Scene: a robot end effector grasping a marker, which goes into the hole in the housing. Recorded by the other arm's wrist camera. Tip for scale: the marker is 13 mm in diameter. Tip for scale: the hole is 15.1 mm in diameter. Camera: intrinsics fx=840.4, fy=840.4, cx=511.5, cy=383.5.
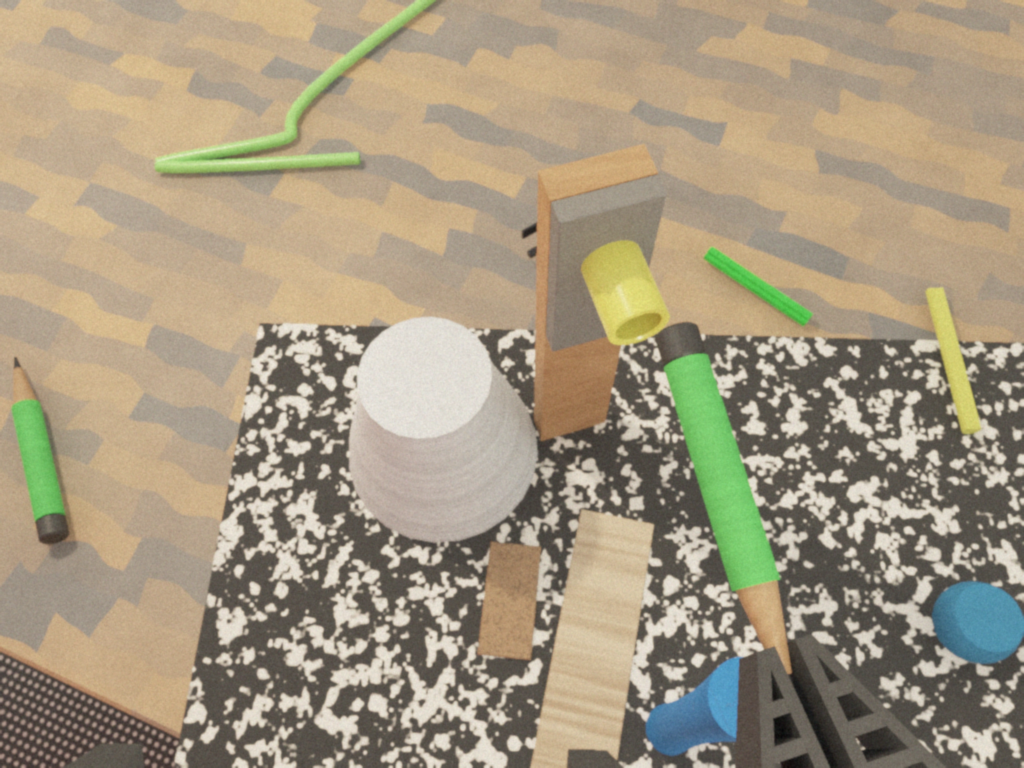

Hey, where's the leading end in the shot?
(675,329)

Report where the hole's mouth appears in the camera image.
(639,327)

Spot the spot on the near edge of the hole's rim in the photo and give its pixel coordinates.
(634,318)

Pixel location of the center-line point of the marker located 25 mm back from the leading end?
(700,409)

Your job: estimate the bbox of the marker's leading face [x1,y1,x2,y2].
[657, 321, 693, 337]

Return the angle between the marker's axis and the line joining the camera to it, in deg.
72 deg

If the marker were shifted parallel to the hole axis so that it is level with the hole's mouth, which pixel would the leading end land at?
(663,303)

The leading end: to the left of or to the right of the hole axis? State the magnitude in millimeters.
right, 9.6 mm

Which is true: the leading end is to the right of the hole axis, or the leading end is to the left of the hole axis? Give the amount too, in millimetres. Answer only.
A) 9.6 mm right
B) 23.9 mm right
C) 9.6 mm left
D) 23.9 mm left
A

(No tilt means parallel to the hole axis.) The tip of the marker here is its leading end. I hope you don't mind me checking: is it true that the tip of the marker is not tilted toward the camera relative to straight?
No

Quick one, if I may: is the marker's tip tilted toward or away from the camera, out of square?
Toward

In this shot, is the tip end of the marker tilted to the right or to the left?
It's tilted to the right.

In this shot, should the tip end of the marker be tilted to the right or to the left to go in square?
It should be tilted to the left.

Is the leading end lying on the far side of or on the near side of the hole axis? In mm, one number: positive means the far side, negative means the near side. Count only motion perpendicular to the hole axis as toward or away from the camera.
-8.5

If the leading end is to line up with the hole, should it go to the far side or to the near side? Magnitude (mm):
far side, 8.5 mm

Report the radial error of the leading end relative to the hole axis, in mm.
12.8 mm

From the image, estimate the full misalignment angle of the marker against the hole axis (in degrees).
8 deg
